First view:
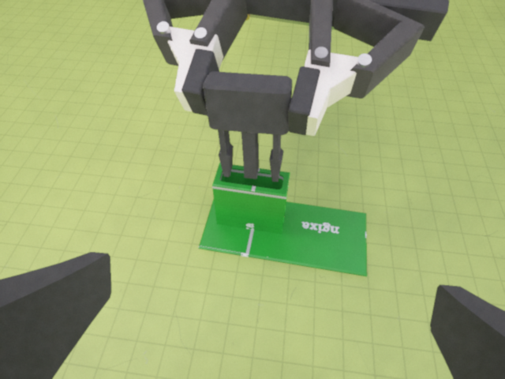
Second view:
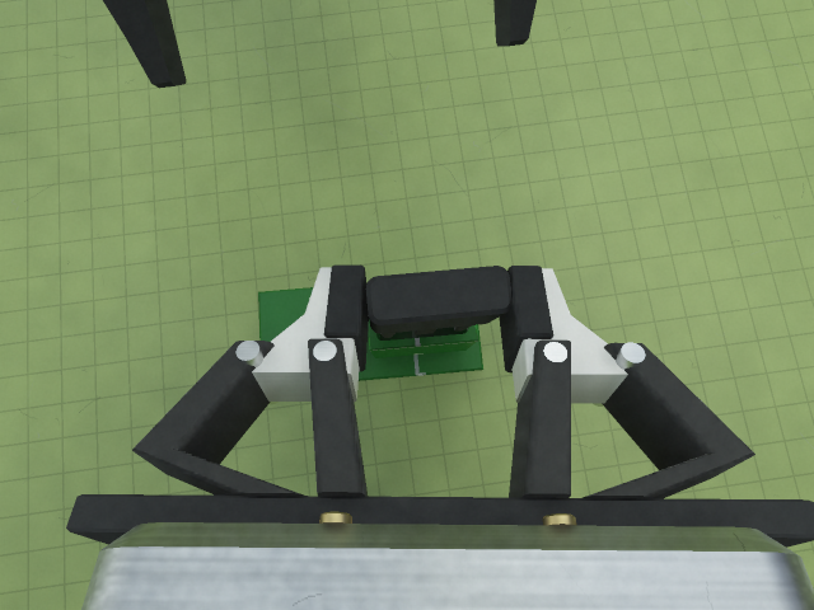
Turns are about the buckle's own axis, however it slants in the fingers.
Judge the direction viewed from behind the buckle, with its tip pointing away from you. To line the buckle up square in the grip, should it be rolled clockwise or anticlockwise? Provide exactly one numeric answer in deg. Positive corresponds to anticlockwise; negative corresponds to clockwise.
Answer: -6
